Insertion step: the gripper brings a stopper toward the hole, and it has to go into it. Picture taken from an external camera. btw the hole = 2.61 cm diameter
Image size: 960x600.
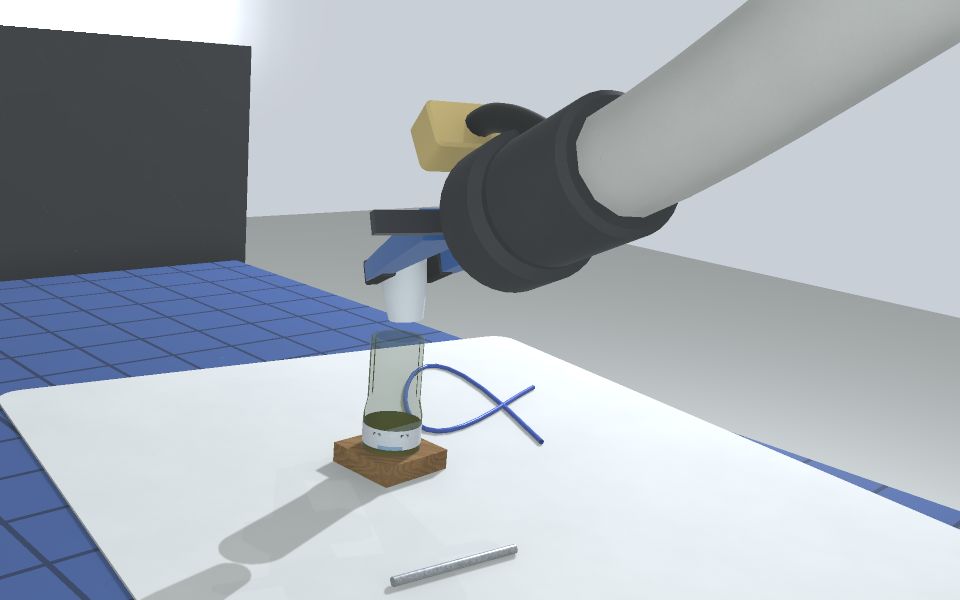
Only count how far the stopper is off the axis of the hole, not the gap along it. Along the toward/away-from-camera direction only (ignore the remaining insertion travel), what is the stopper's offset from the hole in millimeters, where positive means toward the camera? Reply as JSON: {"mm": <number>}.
{"mm": 7.2}
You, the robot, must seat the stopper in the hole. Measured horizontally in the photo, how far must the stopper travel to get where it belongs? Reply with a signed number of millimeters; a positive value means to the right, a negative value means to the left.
-3.7 mm
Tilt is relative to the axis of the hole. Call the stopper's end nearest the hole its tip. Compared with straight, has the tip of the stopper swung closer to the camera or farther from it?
closer
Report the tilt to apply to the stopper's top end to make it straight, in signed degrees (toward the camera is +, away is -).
+2°
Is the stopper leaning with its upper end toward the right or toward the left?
Its upper end is leaning toward the left.
